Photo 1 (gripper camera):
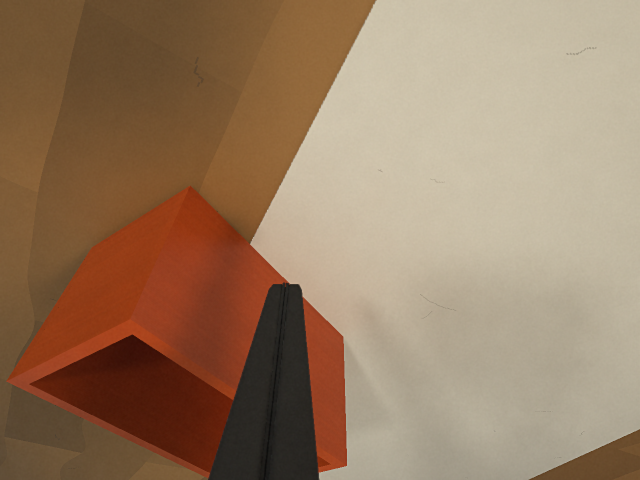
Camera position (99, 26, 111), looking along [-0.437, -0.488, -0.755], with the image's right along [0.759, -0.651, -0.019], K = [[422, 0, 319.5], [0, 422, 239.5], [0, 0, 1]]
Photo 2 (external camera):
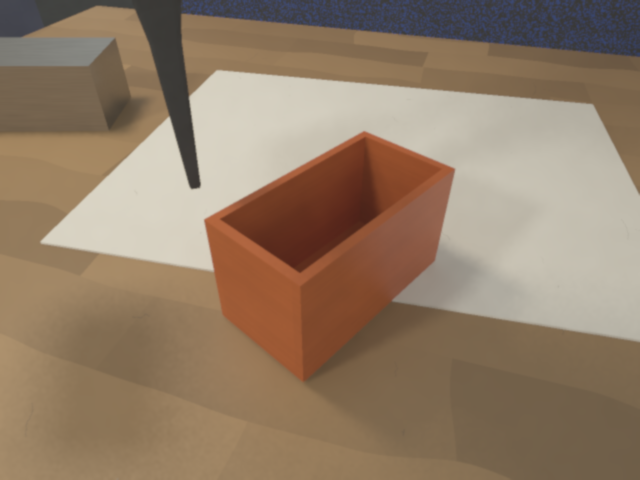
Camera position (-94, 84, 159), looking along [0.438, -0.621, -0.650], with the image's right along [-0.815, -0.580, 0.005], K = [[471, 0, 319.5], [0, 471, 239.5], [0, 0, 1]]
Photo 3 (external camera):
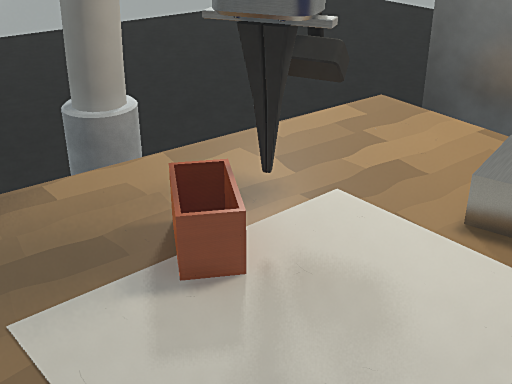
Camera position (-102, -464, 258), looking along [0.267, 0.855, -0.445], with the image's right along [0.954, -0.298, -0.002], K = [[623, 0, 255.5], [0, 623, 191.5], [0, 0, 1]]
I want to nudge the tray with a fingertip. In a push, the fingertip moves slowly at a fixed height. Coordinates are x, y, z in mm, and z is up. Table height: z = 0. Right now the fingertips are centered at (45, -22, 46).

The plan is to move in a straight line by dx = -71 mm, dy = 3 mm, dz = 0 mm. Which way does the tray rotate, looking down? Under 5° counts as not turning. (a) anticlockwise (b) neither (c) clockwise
a

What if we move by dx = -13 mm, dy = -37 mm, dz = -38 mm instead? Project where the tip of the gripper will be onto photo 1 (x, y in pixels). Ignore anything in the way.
(339, 281)
